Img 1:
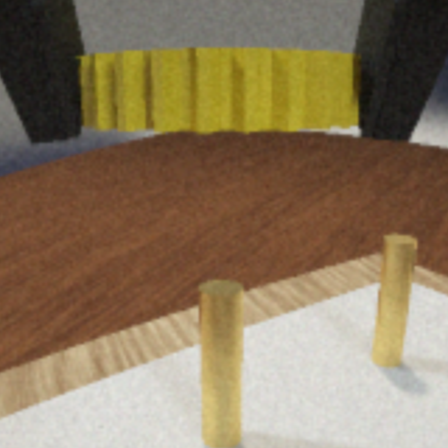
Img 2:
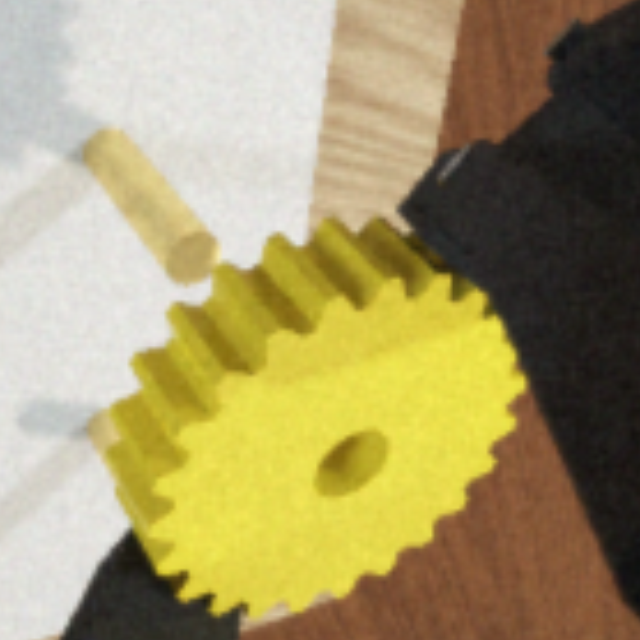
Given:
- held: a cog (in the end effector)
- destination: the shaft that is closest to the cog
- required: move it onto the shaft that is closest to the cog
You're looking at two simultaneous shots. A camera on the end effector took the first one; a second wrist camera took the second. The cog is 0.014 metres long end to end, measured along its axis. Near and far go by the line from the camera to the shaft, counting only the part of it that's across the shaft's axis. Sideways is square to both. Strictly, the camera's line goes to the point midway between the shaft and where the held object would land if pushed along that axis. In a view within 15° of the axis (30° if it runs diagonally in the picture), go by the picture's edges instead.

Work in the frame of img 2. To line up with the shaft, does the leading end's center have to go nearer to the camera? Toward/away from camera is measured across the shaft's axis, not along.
No
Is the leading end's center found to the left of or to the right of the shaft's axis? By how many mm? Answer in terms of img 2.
1 mm left
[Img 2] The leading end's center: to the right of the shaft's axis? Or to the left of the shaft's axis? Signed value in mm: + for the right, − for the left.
-1
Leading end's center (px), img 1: (219, 117)
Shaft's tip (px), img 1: (221, 287)
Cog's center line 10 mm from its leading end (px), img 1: (219, 70)
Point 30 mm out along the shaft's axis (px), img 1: (220, 158)
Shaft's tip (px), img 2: (193, 259)
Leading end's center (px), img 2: (298, 397)
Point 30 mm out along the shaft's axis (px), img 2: (279, 365)
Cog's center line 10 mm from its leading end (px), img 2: (335, 443)
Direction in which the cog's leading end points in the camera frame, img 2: [-0.50, -0.53, 0.68]
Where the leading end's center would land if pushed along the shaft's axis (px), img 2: (181, 251)
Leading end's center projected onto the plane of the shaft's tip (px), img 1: (220, 292)
